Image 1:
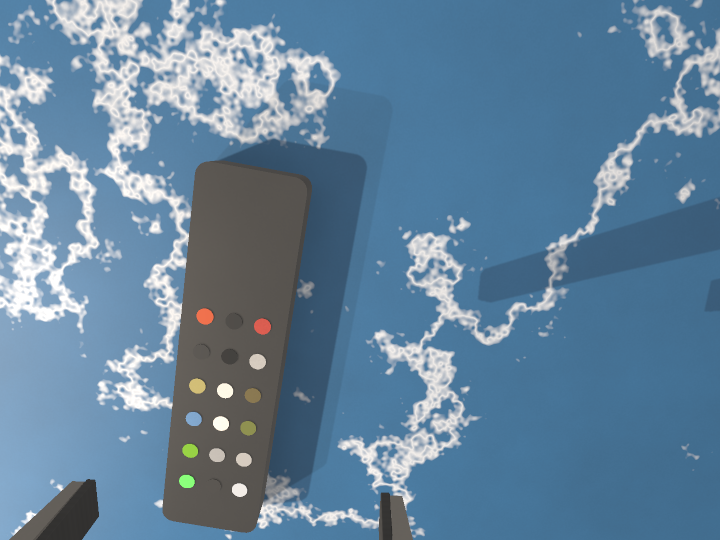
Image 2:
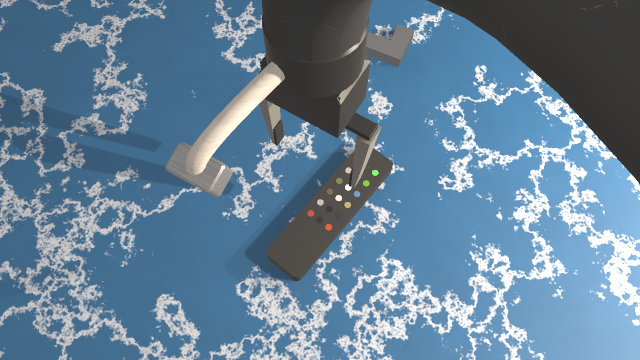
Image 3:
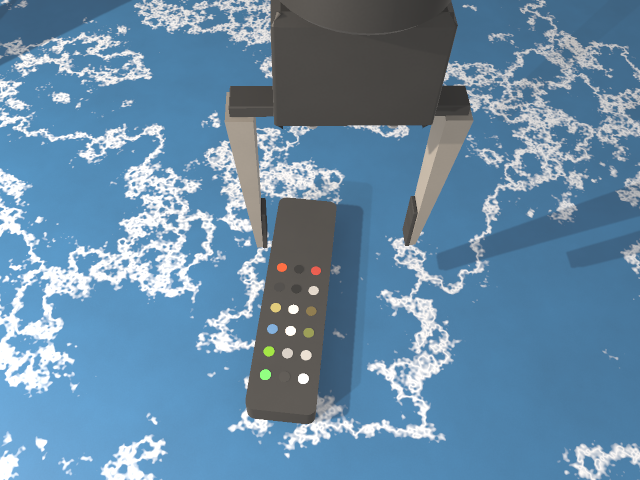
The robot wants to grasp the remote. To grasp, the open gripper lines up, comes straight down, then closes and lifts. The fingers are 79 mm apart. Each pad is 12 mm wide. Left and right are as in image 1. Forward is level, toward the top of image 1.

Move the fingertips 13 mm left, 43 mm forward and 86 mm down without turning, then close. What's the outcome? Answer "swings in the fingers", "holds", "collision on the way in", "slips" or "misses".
holds

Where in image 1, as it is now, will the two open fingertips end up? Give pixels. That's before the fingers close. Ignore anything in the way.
(162, 273) and (346, 281)
